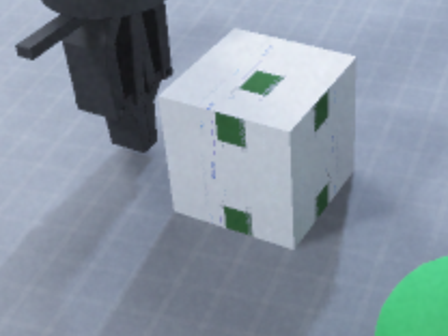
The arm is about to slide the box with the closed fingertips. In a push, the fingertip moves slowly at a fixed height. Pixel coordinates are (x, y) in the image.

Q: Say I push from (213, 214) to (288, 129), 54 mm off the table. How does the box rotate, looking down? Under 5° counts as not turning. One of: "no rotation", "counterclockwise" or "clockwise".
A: counterclockwise
